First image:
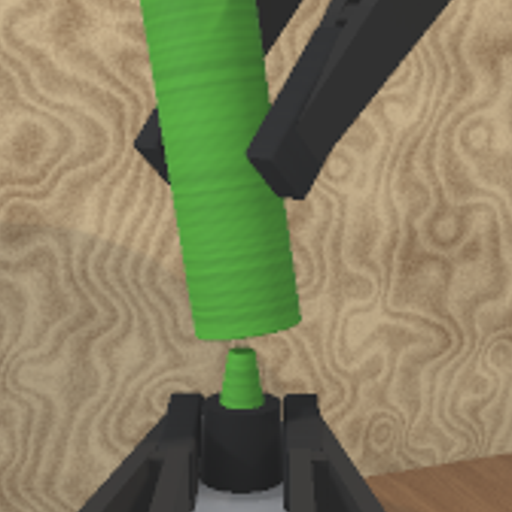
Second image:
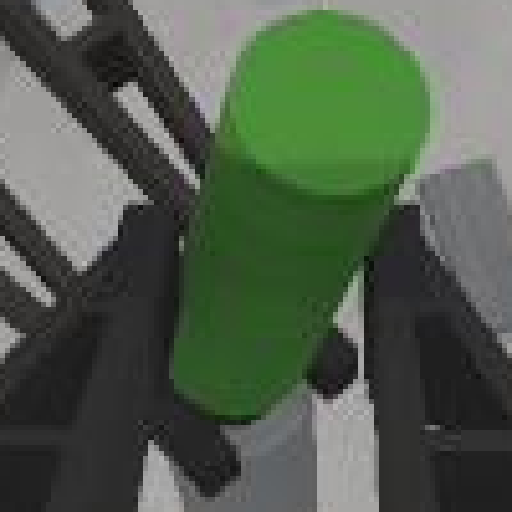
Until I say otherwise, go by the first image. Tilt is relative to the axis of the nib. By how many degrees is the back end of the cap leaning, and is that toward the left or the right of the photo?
8°, toward the left.

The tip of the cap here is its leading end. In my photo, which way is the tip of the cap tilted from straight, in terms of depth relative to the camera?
Toward the camera

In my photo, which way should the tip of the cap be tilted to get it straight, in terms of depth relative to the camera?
Away from the camera

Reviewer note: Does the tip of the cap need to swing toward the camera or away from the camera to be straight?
The tip needs to swing 6° away from the camera.

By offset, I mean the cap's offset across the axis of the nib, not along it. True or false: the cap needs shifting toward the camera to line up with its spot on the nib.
True

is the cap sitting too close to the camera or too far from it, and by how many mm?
too far from the camera, 3.5 mm

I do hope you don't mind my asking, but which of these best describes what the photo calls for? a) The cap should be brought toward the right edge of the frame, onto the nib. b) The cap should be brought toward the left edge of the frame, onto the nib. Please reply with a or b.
b
